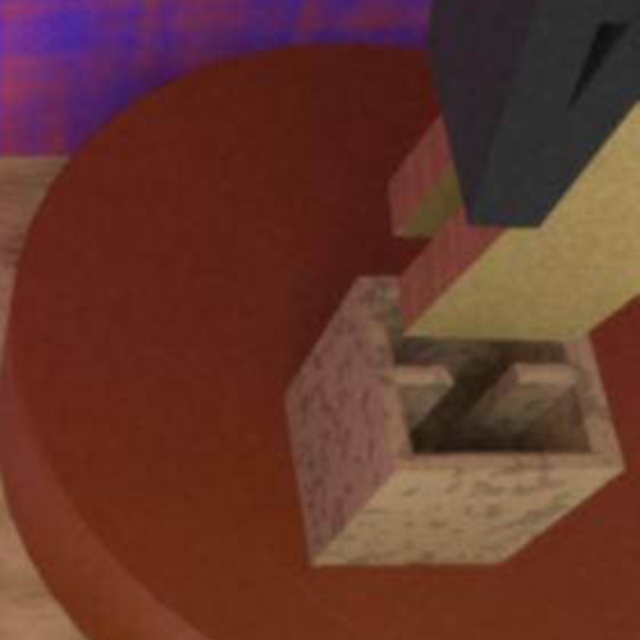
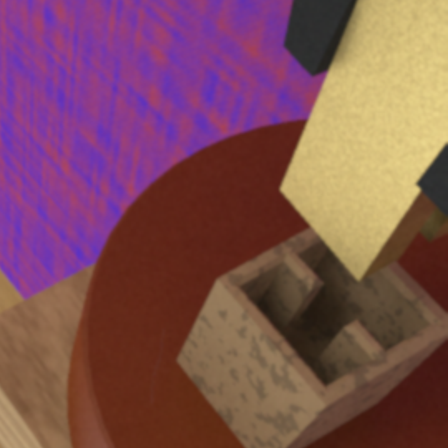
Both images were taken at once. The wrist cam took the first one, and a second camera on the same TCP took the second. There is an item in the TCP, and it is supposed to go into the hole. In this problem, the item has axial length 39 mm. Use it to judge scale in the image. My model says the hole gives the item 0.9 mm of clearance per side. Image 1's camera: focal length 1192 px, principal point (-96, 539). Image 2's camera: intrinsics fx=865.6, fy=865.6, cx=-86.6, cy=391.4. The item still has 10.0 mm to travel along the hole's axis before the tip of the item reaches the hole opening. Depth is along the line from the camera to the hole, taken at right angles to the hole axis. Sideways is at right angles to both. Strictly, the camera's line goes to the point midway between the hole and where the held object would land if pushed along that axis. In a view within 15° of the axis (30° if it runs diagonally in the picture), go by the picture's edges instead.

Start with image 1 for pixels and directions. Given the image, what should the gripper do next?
Swing the item's tail end 5° to the left and 5° away from the viewer, pivoting on its leading end. Turn it 3° anticlockwise, as seen from its tail end. Shift the item 0.58 cm to the right. Then push it straight in.
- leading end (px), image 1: (480, 260)
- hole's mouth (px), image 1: (487, 369)
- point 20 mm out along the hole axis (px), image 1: (625, 217)
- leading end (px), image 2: (372, 204)
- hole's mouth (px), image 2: (335, 302)
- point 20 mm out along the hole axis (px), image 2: (422, 190)
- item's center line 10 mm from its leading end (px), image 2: (407, 145)
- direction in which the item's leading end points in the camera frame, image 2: [0.16, 0.35, 0.92]
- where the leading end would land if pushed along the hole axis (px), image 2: (334, 258)
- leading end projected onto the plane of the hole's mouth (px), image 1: (424, 332)
